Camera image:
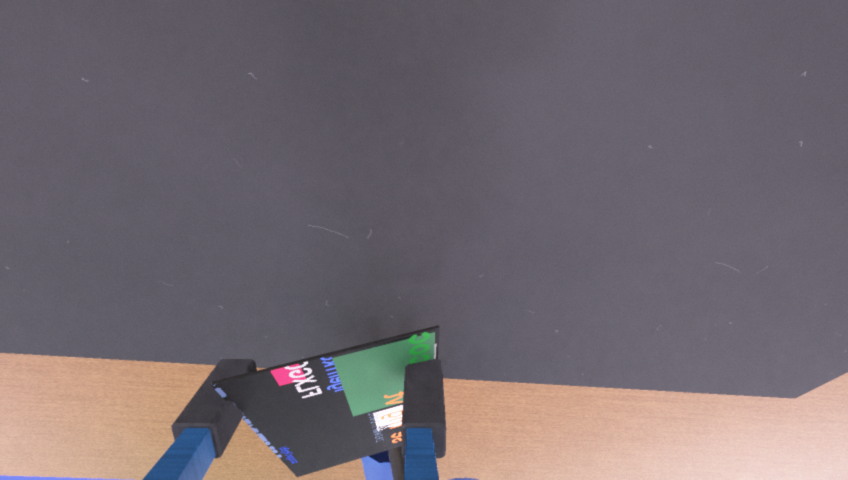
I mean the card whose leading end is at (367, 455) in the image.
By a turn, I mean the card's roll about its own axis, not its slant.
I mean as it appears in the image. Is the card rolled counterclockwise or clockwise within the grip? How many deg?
16° counterclockwise
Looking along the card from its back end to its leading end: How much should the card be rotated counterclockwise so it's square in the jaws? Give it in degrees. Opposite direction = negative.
-16
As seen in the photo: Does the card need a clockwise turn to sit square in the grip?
Yes
